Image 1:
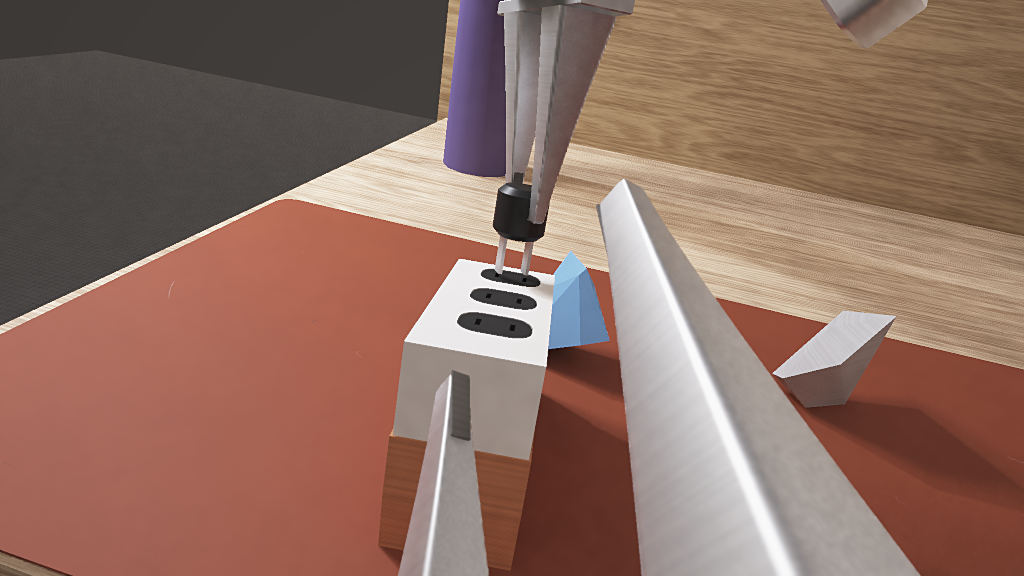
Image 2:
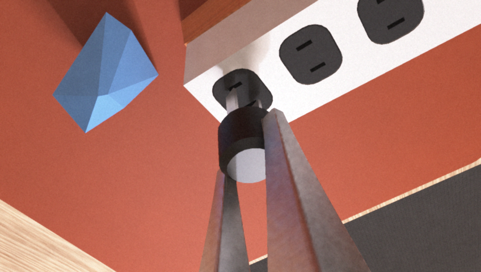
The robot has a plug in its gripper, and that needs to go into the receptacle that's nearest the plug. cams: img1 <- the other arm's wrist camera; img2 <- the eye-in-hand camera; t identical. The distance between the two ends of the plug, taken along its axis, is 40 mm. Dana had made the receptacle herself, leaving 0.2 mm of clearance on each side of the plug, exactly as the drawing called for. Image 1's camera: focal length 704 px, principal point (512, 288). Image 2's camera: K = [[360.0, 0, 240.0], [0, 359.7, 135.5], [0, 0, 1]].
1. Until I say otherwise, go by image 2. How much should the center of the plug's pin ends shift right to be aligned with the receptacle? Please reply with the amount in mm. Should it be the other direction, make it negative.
0.1
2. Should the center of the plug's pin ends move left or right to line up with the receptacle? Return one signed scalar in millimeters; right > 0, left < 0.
0.1
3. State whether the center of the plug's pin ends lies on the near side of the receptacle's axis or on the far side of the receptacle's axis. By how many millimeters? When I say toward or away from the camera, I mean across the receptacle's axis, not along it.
Far side, 0.2 mm
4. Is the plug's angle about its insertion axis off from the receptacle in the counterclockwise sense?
Yes.
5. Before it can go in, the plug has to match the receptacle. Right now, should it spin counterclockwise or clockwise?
clockwise
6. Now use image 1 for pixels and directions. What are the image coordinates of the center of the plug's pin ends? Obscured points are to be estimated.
(511, 273)
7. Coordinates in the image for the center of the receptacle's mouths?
(510, 277)
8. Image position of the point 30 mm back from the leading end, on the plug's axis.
(521, 209)
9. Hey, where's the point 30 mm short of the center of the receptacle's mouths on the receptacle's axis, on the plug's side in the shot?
(521, 213)
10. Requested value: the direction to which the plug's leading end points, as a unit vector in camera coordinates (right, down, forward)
[-0.16, 0.94, 0.29]
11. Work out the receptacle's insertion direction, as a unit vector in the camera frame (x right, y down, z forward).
[-0.16, 0.95, 0.28]
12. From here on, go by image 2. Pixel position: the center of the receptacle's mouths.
(243, 95)
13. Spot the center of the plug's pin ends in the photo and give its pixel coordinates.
(243, 98)
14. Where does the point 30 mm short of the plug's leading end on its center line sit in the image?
(249, 147)
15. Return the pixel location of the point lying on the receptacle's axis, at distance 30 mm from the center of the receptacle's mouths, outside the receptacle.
(248, 143)
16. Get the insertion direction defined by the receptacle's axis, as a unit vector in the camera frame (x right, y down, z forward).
[-0.06, -0.70, 0.72]
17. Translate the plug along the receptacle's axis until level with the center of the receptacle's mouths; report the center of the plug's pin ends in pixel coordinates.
(242, 96)
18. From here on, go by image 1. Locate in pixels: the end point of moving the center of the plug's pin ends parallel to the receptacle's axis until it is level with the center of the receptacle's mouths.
(510, 277)
